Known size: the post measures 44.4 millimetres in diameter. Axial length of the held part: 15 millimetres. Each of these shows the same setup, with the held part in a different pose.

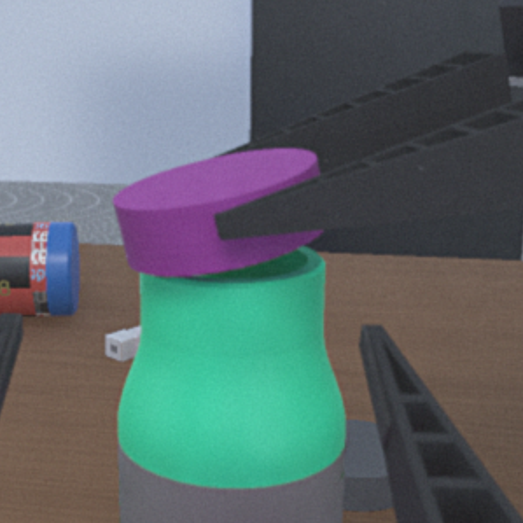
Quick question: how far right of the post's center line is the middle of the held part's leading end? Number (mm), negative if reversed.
-1.3
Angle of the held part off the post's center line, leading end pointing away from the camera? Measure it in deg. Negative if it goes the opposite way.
2
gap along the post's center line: 5.2 mm

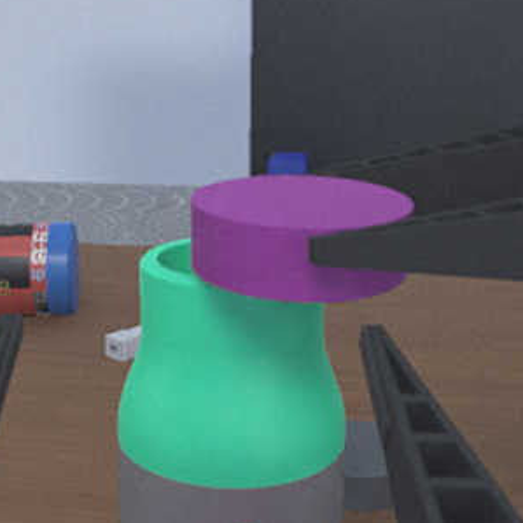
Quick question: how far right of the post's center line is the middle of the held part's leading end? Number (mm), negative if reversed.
15.1
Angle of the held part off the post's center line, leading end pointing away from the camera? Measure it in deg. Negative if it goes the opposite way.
2
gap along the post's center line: 2.1 mm

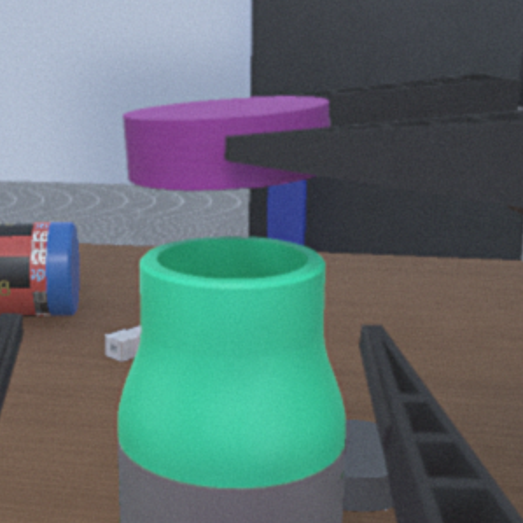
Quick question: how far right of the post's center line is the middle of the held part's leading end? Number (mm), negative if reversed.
-1.0
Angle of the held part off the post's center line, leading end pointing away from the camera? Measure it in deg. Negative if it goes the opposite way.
-1
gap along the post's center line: 20.3 mm

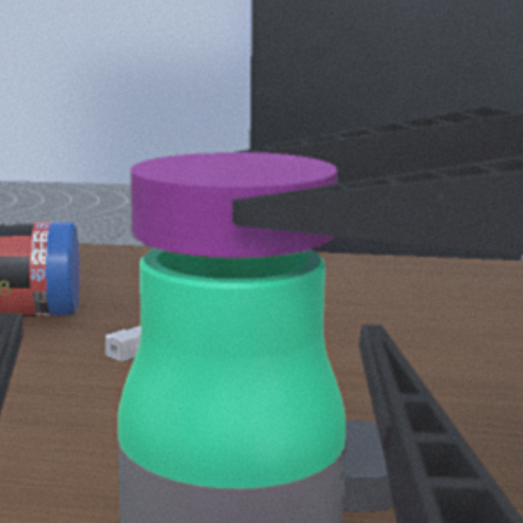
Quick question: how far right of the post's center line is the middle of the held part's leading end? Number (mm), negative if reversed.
0.0
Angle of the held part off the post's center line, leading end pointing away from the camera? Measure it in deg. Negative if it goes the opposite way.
0
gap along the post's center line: 6.5 mm

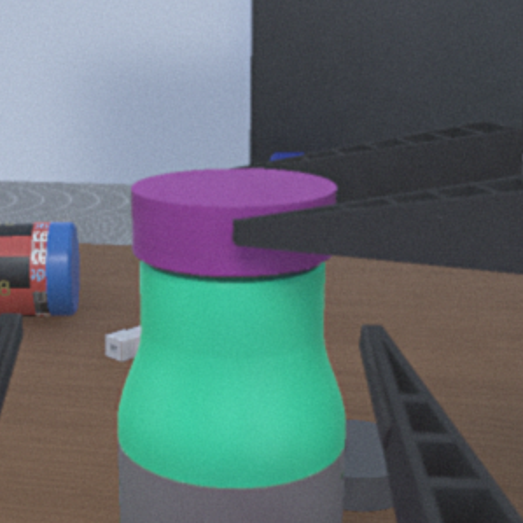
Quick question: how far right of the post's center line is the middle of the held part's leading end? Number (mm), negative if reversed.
0.1
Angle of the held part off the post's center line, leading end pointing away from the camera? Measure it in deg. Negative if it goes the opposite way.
0
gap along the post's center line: 2.2 mm

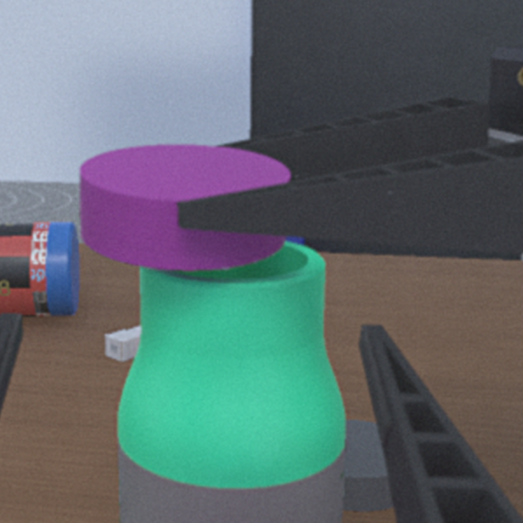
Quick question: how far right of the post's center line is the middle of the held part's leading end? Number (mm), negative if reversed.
-11.6
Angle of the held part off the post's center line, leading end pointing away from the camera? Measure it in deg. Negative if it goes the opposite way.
6
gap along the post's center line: 7.1 mm

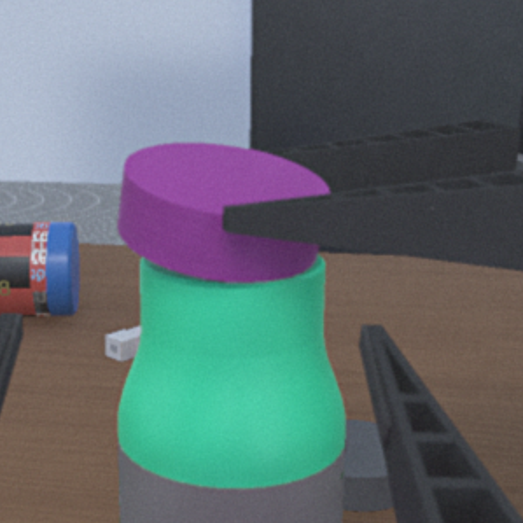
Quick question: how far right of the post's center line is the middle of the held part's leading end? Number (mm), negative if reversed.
-3.5
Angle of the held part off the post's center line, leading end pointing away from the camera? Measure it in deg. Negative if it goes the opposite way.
9
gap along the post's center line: 5.3 mm

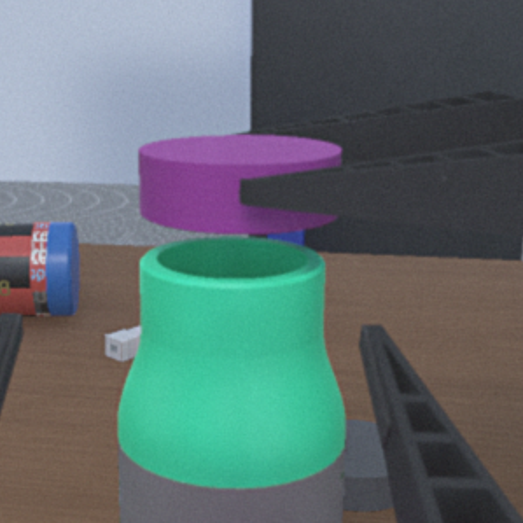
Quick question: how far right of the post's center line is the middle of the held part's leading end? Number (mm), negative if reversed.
1.5
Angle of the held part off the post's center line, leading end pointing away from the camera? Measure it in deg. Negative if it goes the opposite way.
0
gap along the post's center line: 10.4 mm
